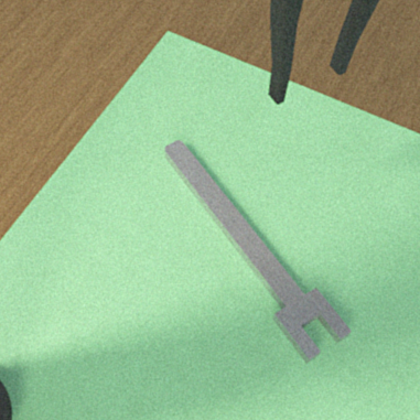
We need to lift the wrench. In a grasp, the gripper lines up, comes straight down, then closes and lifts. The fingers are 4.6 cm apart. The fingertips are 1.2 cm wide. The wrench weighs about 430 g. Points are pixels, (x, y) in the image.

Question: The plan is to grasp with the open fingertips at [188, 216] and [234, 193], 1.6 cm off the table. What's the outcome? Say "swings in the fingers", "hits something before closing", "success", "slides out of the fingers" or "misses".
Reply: misses
